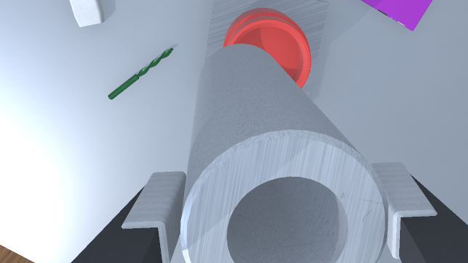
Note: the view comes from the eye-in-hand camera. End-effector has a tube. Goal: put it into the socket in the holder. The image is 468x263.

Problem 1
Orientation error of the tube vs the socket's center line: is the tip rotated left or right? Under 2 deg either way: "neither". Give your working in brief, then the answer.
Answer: Tip at (241, 86)
50 mm back along its center line: (250, 116)
If it were straight, that would be at (243, 122)
The difference has a component of 7.7 px right
At about 3.05 px/mm, that's 7.7 / 3.05 = 2.5 mm
Its rear end leans asin(2.5 / 50) = 3° that way, so its tip points left
Answer: Left
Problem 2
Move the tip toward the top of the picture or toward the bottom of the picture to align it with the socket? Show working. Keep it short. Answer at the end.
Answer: Tip at (241, 86), socket at (268, 62)
Gap along the axis ≈ 45.4 mm
Pushed straight in, it lands at (239, 65)
Its miss has a component of 2.7 px toward the bottom of the picture
Scale that way ≈ 1.9 px/mm
Offset = 2.7 / 1.9 = 1.4 mm
Answer: Up
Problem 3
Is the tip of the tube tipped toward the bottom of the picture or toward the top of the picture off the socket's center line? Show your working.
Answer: Tip at (241, 86)
50 mm back along its center line: (250, 116)
If it were straight, that would be at (243, 122)
The difference has a component of 5.4 px toward the top of the picture
At about 2.9 px/mm, that's 5.4 / 2.9 = 1.9 mm
Its rear end leans asin(1.9 / 50) = 2° that way, so its tip points toward the bottom of the picture
Answer: Down
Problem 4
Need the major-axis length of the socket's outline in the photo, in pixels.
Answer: 71
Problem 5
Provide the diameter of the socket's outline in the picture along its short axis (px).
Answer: 70
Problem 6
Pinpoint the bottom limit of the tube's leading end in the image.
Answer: (242, 127)
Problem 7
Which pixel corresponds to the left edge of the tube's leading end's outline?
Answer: (198, 87)
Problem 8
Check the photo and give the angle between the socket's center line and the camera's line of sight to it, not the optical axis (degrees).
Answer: 11
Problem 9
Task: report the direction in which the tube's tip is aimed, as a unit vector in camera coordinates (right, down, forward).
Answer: [-0.13, -0.26, 0.96]
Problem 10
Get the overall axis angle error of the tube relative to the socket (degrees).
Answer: 4
